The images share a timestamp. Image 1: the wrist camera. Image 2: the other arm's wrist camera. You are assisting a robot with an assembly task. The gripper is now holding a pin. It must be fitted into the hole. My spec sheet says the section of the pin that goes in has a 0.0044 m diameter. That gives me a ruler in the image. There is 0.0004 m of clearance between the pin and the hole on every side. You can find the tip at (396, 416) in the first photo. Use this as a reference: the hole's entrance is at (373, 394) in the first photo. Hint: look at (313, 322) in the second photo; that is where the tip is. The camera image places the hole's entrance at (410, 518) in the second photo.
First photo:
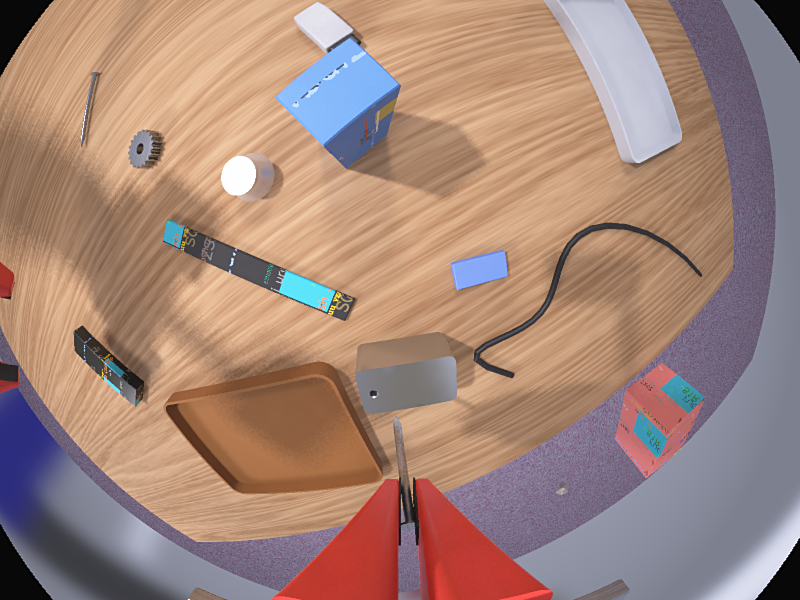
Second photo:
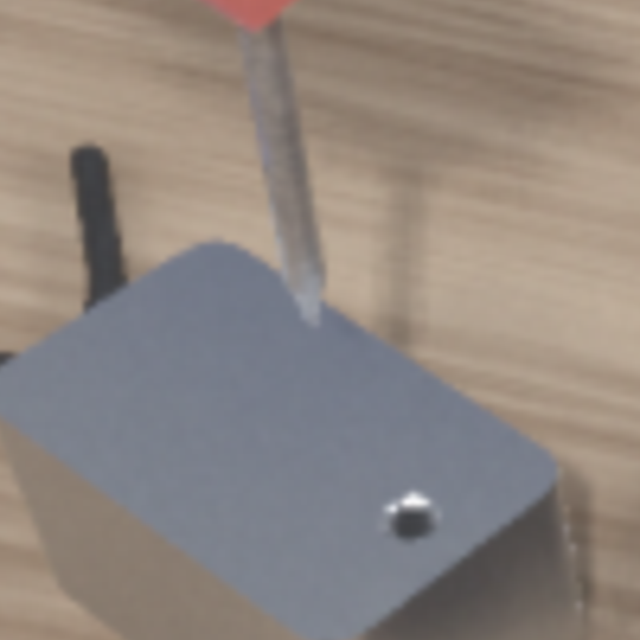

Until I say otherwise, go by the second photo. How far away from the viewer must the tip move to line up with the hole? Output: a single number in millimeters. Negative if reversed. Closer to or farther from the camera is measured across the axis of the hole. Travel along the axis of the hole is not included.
-11

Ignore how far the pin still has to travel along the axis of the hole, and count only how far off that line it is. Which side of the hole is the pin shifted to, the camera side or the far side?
The far side, 11 mm.

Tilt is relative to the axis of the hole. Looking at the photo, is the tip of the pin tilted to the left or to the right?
To the left.

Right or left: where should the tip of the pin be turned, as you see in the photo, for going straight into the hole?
right
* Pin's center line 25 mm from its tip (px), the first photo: (400, 451)
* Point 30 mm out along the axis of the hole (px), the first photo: (374, 429)
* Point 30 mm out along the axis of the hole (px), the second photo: (363, 317)
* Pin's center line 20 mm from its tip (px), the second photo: (286, 171)
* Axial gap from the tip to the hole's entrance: 20 mm
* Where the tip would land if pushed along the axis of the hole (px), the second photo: (348, 457)
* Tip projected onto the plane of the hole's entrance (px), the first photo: (393, 393)
